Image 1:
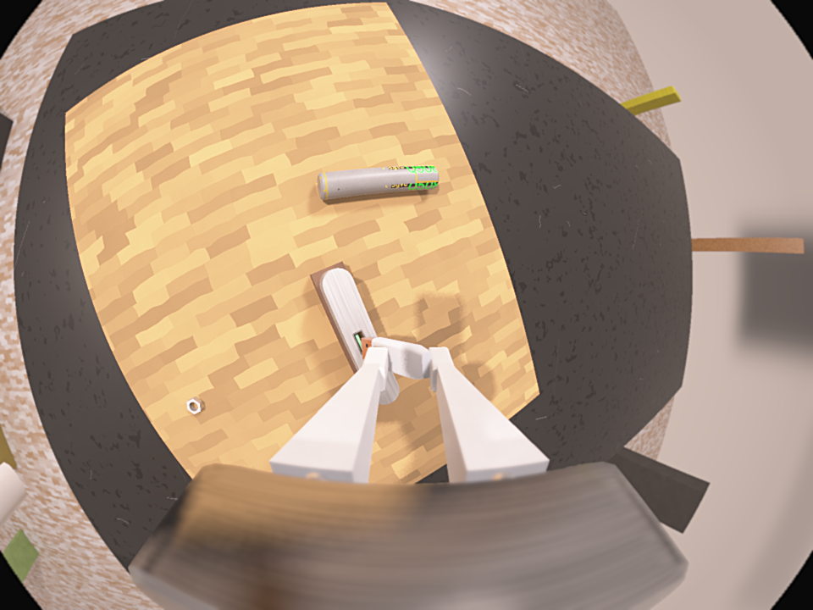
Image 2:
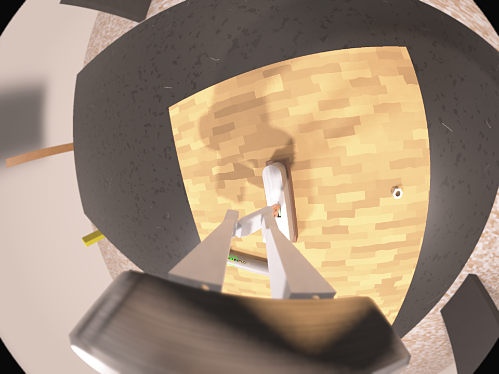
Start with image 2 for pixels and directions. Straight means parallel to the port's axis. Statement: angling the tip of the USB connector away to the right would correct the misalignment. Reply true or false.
false
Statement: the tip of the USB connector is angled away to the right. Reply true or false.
true
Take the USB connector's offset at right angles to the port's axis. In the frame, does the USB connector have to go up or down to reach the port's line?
It has to go down in the frame.
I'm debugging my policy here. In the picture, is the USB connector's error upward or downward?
Upward
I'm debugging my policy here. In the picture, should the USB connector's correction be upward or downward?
Downward
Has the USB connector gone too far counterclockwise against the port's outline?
No
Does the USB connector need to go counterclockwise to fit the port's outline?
Yes
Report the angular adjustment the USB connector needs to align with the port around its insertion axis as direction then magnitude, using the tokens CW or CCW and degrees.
CCW 20.8
